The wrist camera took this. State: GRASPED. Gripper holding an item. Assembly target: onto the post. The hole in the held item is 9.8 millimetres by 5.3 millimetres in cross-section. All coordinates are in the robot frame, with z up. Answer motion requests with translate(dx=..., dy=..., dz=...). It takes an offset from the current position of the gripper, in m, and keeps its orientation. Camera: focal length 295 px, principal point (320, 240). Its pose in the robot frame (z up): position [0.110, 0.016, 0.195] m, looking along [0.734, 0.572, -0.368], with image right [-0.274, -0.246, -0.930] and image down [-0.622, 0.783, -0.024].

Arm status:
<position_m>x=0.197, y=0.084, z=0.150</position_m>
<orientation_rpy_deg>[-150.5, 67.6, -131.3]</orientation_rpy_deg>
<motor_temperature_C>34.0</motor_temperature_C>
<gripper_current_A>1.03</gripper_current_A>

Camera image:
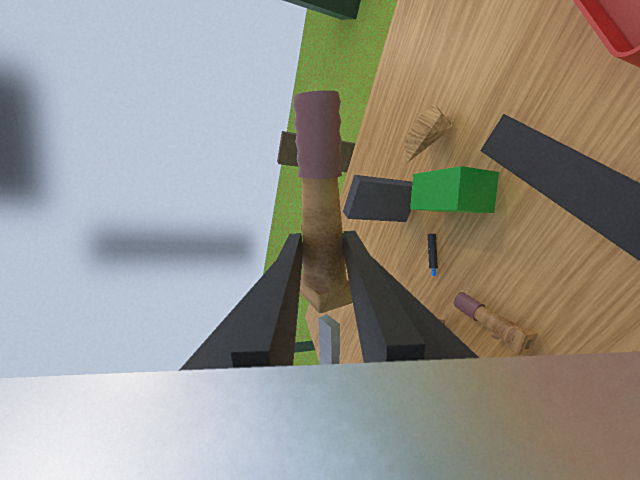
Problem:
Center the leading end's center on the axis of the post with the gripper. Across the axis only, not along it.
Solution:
translate(dx=-0.002, dy=-0.001, dz=-0.001)

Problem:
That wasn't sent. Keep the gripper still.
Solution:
translate(dx=0.000, dy=0.000, dz=0.000)
